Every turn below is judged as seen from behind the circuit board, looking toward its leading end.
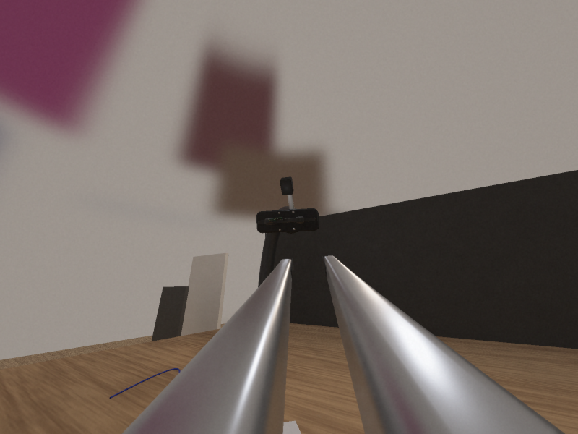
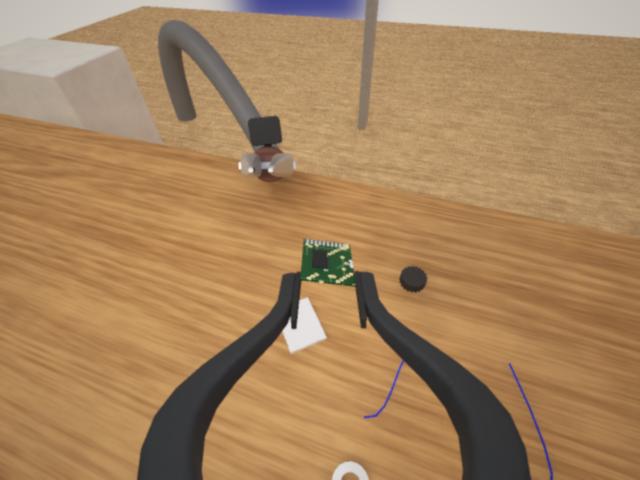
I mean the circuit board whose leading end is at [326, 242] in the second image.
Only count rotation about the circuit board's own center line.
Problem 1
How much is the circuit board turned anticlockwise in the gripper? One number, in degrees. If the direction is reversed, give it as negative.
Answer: -9.9
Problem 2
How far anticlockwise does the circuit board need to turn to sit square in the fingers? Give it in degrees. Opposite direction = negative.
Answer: 9.9
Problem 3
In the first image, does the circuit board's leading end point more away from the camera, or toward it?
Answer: toward
